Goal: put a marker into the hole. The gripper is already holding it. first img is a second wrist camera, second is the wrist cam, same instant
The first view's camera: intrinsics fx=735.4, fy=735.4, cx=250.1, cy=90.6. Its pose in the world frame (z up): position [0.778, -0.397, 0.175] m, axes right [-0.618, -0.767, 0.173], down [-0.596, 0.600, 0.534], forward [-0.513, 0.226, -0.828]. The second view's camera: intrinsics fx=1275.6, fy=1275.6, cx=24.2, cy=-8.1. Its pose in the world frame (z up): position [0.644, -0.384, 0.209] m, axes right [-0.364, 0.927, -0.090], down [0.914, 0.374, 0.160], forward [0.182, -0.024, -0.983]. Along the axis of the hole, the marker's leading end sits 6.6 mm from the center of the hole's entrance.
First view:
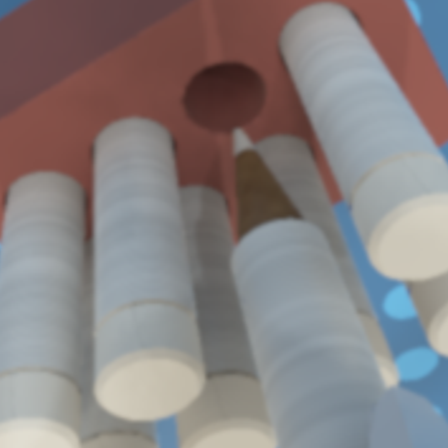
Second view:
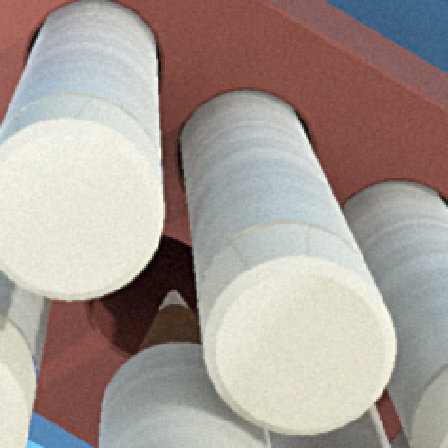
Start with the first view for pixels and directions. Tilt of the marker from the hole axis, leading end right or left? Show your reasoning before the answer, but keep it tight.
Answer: Leading end at (238, 131)
50 mm back along its center line: (307, 338)
If it were straight, that would be at (294, 336)
The difference has a component of 11.4 px right
At about 7.03 px/mm, that's 11.4 / 7.03 = 1.6 mm
Its rear end leans asin(1.6 / 50) = 2° that way, so its leading end points left
Answer: Left

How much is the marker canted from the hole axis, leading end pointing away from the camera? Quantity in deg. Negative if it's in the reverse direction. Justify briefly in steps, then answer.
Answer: If it were straight, the marker would be seen about 37° from end-on
It's seen about 38° from end-on
Its rear end leans 38 - 37 = 1° away from the camera, so its leading end points towards the camera
Answer: -1

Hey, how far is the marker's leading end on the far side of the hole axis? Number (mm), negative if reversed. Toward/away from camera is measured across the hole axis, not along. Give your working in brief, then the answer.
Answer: The first view: leading end at (238, 131), hole at (225, 99)
The second view: leading end at (173, 297), hole at (153, 298)
Let g be the gap along the axis, d the offset away from the first view's camera, and s the offset to the right in the first view
s ≈ 0.7 mm
In the first view it looks 6.8 mm out along the axis: 0.56 g + 0.83 d = 6.8
In the second view it looks -0.2 mm out along the axis: 0.38 g - 0.58 d - 0.72 s = -0.2
Solving: g = 6.6 mm, d = 3.8 mm
Answer: 3.8
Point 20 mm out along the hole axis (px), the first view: (241, 159)
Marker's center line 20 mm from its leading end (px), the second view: (178, 362)
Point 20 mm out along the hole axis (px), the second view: (155, 368)
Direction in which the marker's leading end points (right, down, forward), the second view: [0.09, -0.12, 0.99]
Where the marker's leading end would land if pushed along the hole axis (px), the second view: (172, 277)
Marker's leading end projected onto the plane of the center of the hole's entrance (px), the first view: (233, 113)

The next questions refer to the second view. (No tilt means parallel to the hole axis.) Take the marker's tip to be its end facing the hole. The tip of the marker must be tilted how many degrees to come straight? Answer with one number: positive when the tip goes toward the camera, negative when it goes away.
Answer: +2°

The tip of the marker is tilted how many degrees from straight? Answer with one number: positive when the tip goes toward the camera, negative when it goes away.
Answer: -2°
